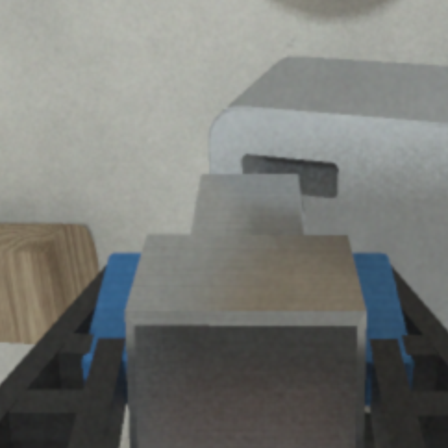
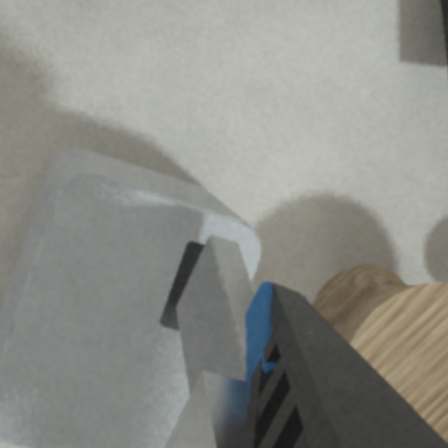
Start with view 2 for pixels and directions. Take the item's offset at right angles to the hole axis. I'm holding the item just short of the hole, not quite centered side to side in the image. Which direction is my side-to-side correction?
Leftward.

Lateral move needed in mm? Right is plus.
-1.7 mm

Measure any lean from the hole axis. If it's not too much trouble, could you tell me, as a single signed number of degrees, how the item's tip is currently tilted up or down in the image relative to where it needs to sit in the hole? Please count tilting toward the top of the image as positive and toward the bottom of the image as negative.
+16°

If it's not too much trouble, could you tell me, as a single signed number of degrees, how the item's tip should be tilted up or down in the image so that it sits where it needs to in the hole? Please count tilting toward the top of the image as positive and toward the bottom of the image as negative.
-16°

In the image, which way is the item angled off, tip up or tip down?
Tip up

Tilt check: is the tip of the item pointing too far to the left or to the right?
right

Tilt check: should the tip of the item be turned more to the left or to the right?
left

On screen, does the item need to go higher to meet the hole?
No

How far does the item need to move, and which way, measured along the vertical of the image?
4.5 mm toward the bottom
